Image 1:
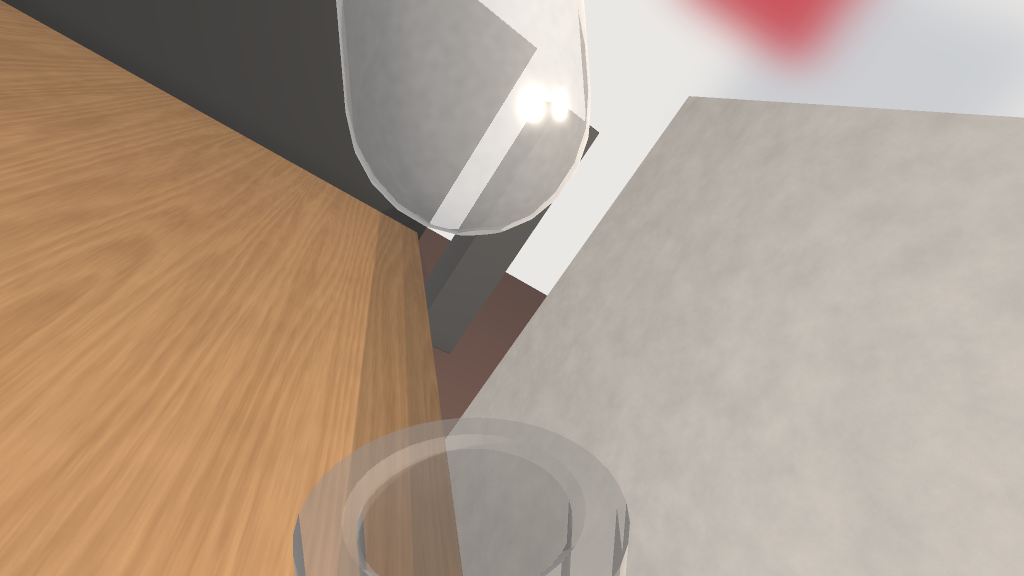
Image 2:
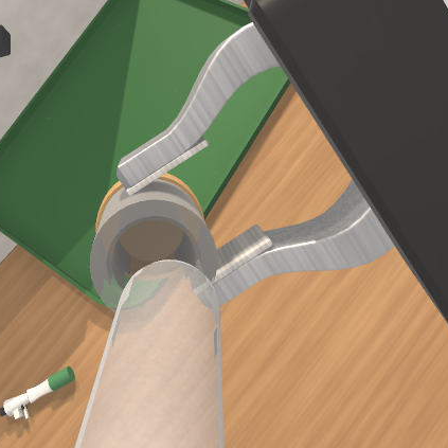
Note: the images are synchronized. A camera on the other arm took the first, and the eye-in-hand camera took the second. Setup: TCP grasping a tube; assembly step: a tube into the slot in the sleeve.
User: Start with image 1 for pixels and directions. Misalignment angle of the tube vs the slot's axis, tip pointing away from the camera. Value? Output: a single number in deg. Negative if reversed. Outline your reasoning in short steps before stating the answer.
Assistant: If it were straight, the tube would be seen about 82° from end-on
It's seen about 96° from end-on
Its tail end leans 96 - 82 = 14° away from the camera, so its tip points toward the camera
So: -14

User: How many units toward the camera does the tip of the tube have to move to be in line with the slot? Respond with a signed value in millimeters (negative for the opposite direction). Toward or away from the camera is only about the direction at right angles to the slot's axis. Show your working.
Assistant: Image 1: tip at (480, 232), slot at (466, 498)
Image 2: tip at (172, 284), slot at (154, 262)
Let g be the gap along the axis, d the offset away from image 1's camera, and s the offset to the right in image 1
s ≈ 1.4 mm
In image 1 it looks 18.3 mm out along the axis: 0.79 g + 0.61 d - 0.01 s = 18.3
In image 2 it looks 3.1 mm across the axis (right is positive): -0.83 d - 0.55 s = 3.1
Solving: g = 26.8 mm, d = -4.7 mm
So: -4.7

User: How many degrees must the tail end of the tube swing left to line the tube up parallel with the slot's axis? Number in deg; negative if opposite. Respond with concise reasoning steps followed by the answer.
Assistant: Tip at (480, 232)
10 mm back along its center line: (469, 99)
If it were straight, that would be at (479, 90)
The difference has a component of 9.6 px left
At about 13.84 px/mm, that's 9.6 / 13.84 = 0.7 mm
Its tail end leans asin(0.7 / 10) = 4° that way, so its tip points right
So: -4

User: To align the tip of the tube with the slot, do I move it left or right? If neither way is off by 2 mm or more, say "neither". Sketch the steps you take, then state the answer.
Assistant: Tip at (480, 232), slot at (466, 498)
Gap along the axis ≈ 26.6 mm
Pushed straight in, it lands at (481, 531)
Its miss has a component of 14.5 px right
Scale that way ≈ 10.76 px/mm
Offset = 14.5 / 10.76 = 1.3 mm
So: neither

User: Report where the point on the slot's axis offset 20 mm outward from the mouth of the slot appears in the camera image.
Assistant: (463, 301)

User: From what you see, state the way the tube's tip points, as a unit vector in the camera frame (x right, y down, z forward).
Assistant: [0.08, 1.00, 0.02]

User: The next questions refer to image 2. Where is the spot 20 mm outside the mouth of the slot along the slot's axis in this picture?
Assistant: (157, 292)

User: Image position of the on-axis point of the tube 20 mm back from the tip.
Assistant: (163, 354)

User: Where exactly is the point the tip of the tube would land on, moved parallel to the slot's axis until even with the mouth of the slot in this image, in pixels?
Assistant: (165, 246)

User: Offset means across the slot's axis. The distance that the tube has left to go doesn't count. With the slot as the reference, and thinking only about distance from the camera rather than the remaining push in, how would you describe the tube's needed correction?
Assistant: Further from the camera

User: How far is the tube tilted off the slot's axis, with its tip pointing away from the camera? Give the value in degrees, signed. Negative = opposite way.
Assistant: -10

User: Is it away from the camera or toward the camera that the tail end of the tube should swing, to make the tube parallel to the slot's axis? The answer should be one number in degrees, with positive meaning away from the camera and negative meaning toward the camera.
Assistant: -10
